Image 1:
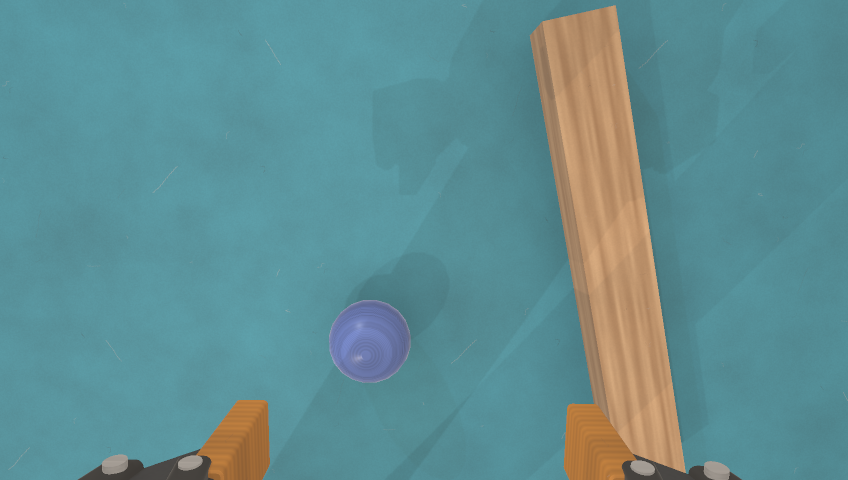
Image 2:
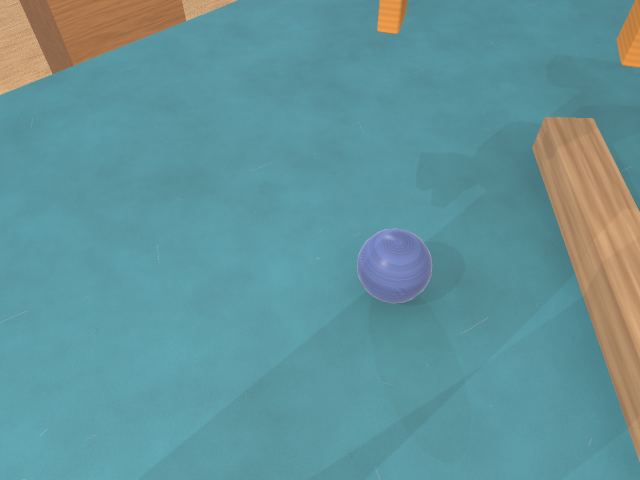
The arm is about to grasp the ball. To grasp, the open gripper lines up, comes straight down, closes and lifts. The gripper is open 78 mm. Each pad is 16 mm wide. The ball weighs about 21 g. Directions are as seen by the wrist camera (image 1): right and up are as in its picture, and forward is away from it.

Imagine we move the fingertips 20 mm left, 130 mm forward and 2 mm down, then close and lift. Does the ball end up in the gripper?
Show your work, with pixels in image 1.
Open fingertips: (303, 344) and (456, 346)
Their height above the table: 17 mm
Way in: clear.
The fingers overlap it by 24 mm from their tips.
Width at the pads: 40 mm
Once gripped, the pads press on it head-on.
Weight: about 21 g
Center of mass: (370, 340), 3 mm horizontally from the middle of where it's gripped
The pads can hold that.
Answer: Yes
